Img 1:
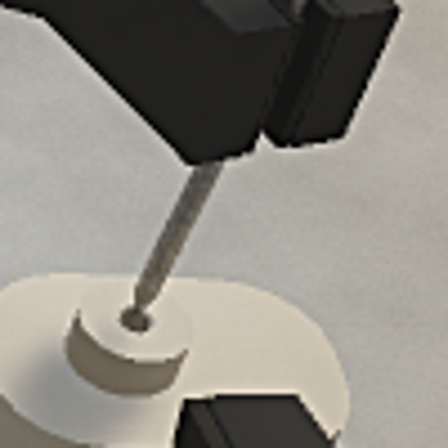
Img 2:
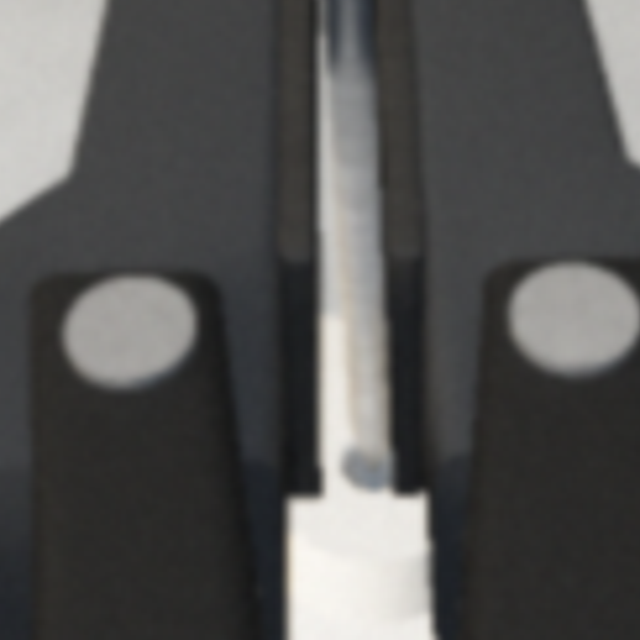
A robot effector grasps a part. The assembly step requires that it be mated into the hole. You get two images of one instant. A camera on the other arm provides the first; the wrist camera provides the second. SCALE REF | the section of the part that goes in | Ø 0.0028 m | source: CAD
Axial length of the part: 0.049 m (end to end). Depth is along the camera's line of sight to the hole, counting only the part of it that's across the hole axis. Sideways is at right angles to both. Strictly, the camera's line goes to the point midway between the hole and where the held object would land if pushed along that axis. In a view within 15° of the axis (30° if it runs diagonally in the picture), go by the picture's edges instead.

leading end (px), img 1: [134, 315]
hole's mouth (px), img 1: [136, 320]
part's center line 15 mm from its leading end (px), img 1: [179, 224]
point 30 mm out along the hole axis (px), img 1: [217, 113]
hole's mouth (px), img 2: [374, 462]
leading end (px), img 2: [374, 469]
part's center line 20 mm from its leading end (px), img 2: [360, 215]
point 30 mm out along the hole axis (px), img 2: [368, 91]
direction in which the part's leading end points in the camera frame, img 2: [0.04, 0.85, 0.52]
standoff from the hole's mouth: 0.0 cm
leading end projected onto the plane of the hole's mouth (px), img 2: [374, 471]
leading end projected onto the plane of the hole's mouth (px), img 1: [133, 316]
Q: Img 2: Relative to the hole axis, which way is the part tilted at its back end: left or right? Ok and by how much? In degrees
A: 1° left
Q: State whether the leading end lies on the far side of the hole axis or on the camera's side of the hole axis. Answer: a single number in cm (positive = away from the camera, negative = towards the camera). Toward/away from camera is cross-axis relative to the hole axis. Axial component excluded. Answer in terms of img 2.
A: -0.1
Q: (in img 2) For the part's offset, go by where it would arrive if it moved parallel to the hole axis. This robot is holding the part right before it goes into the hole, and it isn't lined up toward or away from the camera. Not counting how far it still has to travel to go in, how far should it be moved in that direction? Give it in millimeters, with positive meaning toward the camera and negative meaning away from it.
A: -1 mm
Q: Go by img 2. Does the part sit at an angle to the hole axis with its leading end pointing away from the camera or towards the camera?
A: towards
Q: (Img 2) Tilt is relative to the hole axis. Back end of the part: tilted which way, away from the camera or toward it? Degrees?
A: Away from the camera, 4°
